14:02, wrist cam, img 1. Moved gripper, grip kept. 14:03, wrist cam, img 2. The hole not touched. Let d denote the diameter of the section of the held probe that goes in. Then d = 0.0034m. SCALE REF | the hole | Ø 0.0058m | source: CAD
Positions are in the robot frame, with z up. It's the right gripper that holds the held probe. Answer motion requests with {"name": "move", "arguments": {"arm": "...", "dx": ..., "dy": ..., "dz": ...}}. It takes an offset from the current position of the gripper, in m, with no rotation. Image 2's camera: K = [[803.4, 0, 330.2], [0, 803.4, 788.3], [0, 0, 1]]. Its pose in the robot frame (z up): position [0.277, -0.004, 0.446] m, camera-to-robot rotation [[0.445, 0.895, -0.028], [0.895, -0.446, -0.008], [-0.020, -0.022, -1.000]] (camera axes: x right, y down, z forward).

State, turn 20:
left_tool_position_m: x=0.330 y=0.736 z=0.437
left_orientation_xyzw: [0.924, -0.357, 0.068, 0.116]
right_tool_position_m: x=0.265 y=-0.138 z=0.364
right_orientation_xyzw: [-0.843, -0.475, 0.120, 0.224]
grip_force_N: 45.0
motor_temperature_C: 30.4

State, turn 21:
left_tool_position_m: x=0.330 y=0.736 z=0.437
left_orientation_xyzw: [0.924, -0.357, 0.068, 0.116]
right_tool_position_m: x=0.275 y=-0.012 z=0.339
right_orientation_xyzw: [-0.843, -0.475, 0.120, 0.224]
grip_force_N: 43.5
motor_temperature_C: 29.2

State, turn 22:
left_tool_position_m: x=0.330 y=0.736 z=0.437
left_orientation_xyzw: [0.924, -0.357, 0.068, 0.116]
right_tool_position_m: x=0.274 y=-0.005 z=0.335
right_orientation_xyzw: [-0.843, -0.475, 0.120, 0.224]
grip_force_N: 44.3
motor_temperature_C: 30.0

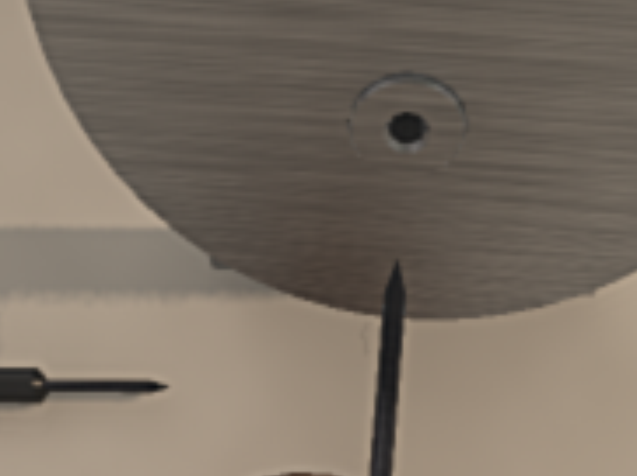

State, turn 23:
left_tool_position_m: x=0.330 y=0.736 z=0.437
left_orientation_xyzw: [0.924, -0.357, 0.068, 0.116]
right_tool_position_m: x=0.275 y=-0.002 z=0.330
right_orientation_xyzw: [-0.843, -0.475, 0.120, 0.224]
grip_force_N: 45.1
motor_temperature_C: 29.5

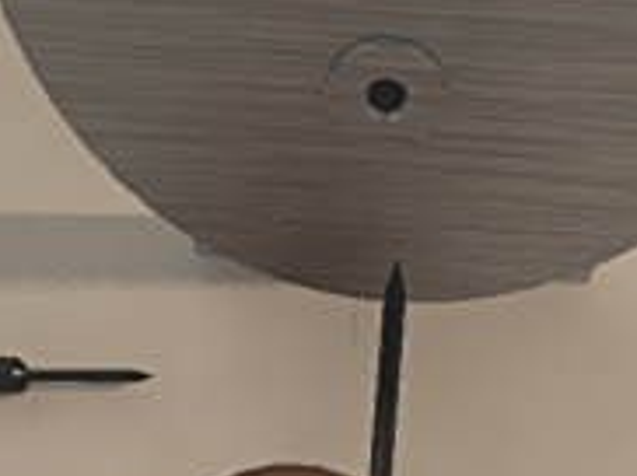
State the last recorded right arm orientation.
[-0.843, -0.475, 0.120, 0.224]

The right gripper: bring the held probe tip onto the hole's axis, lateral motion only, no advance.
{"name": "move", "arguments": {"arm": "right", "dx": -0.002, "dy": -0.003, "dz": 0.000}}

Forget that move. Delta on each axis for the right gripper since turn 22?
x=0.001 y=0.003 z=-0.005
